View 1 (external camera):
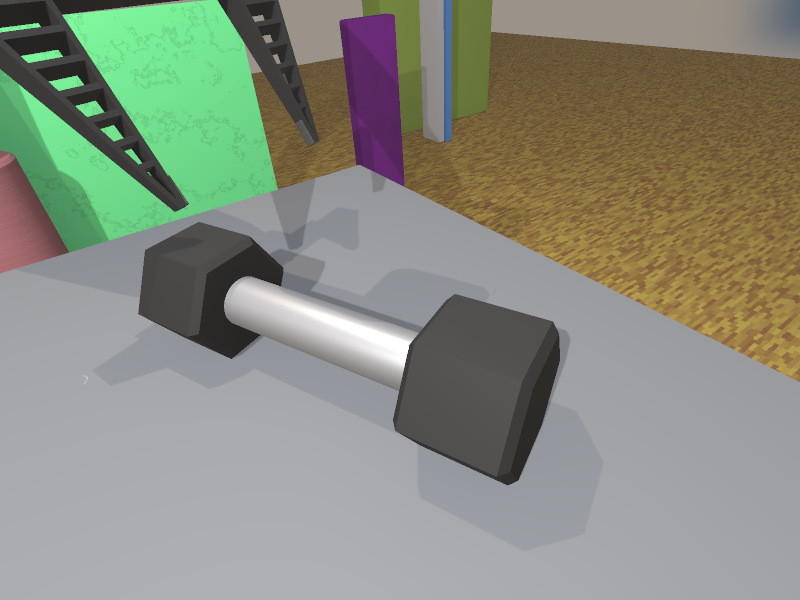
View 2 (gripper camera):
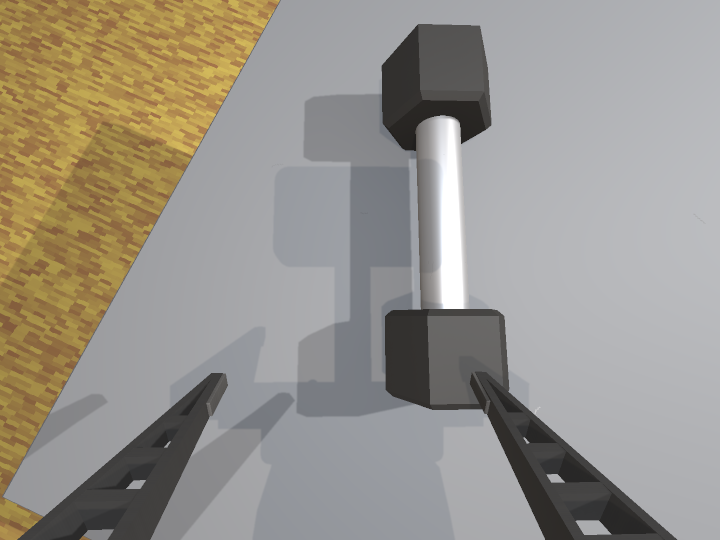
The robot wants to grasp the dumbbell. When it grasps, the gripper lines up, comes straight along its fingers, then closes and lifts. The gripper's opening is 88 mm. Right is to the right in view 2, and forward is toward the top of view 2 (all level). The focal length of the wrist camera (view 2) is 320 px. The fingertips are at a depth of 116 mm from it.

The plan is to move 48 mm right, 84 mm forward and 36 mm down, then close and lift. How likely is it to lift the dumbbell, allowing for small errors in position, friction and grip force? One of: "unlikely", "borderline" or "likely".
unlikely

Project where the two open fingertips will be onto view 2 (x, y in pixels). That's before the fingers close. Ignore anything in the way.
(358, 195) and (527, 197)

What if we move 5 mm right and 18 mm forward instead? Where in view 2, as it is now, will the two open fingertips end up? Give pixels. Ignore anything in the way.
(242, 327) and (480, 327)
